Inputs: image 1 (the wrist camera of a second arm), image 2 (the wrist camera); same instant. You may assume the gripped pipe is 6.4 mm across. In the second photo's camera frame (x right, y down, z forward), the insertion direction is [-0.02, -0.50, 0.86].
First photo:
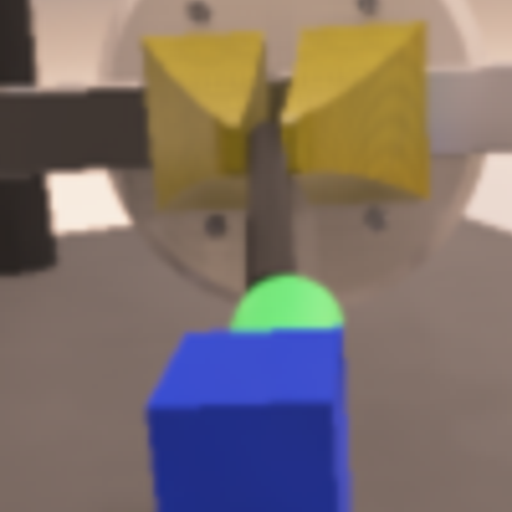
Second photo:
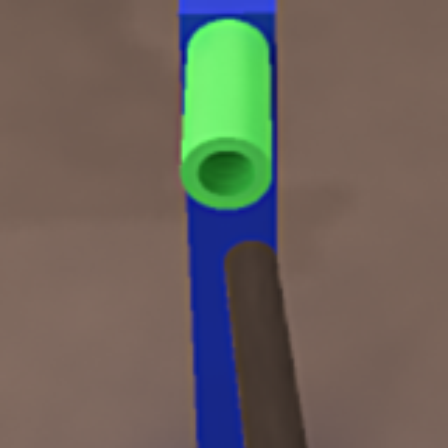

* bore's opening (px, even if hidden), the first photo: (289, 332)
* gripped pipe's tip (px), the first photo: (272, 299)
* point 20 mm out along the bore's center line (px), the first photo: (300, 291)
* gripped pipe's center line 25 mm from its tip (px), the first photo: (270, 246)
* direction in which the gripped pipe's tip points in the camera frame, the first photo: [0.03, 0.47, -0.88]
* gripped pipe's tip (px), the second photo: (250, 262)
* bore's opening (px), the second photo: (226, 173)
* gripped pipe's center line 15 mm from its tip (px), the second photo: (262, 347)
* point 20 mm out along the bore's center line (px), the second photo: (224, 281)
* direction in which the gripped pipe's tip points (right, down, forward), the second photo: [-0.10, -0.44, 0.89]
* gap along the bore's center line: 17 mm
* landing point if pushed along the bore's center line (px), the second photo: (250, 173)
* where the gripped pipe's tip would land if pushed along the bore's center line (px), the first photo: (260, 334)
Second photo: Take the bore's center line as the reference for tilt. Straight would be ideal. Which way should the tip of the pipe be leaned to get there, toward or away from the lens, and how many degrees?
Toward the lens, 3.7°
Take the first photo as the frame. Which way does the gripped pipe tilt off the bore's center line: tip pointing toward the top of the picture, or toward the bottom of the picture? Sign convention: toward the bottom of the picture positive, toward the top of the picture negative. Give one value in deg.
3.3
